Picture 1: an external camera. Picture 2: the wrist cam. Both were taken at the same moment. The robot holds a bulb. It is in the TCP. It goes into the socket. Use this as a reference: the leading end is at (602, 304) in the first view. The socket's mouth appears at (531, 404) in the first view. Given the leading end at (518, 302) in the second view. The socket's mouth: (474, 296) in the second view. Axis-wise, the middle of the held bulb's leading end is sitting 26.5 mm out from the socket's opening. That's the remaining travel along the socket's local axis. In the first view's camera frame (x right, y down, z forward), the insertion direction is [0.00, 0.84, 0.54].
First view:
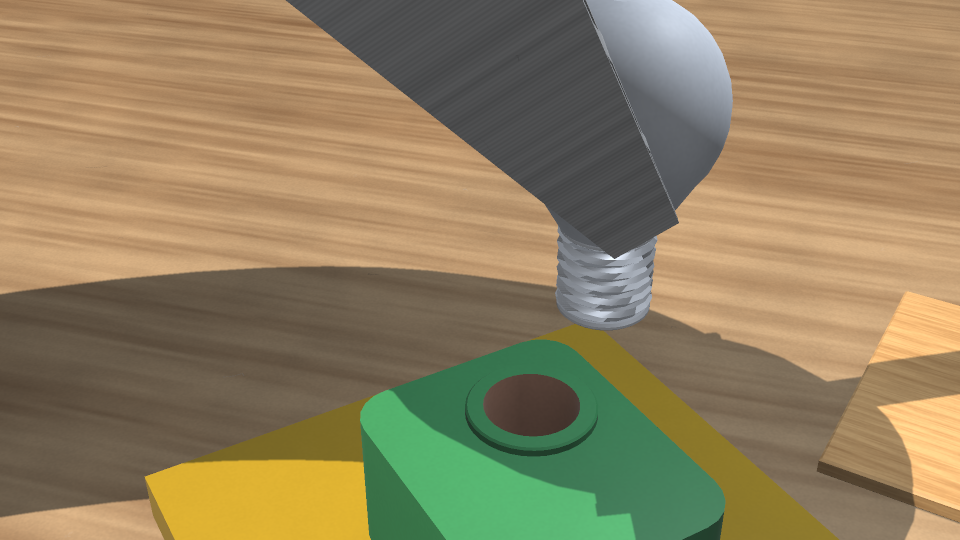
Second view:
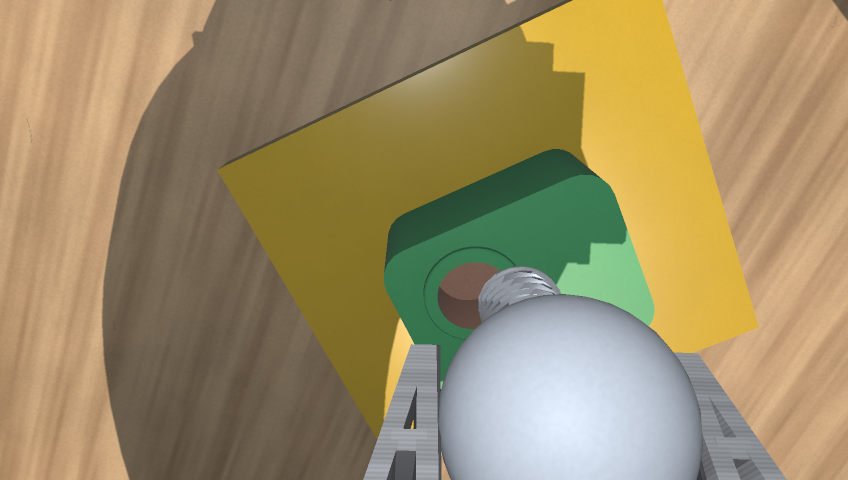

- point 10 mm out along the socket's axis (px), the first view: (532, 362)
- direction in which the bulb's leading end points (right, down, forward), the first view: [0.00, 0.84, 0.54]
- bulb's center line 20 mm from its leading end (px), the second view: (538, 354)
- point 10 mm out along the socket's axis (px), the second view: (478, 314)
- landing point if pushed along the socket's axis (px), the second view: (500, 254)
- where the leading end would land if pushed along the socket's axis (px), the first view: (595, 420)
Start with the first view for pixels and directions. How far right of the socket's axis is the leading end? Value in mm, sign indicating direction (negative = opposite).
12.1
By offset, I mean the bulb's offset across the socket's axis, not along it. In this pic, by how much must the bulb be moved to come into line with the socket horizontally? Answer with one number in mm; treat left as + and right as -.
+12.1 mm
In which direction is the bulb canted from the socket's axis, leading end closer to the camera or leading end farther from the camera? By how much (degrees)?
0°
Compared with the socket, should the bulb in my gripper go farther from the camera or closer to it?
It should go farther from the camera.
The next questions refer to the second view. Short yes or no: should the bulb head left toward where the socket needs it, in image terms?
Yes
